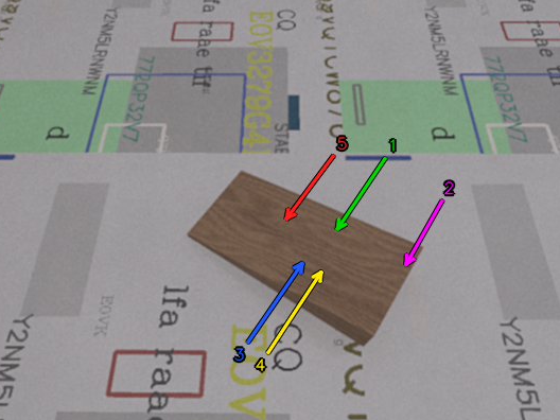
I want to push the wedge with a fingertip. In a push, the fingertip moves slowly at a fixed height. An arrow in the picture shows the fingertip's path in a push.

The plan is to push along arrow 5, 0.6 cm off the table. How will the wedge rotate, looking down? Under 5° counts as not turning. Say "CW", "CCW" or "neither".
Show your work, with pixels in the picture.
The push goes from (333, 155) to (286, 218).
In the picture, it goes mostly down.
The center of mass is at (319, 257).
The push's line passes left of the center of mass.
Pushing down, left of the center of mass, turns it counterclockwise.
Answer: CCW
